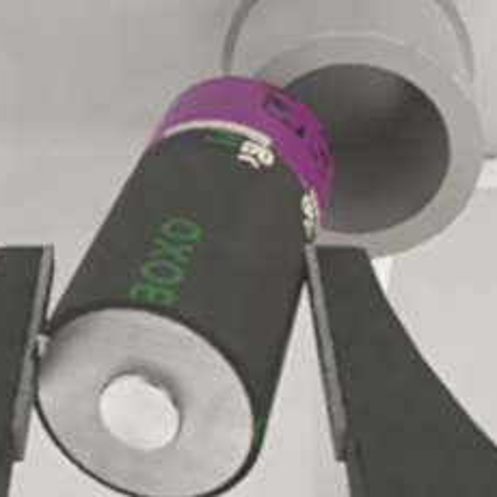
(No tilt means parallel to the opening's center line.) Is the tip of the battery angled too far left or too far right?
Too far right
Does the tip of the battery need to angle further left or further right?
Further left
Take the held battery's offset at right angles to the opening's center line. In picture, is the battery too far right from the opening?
No
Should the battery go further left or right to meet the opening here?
right
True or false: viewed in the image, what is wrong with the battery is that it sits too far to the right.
False
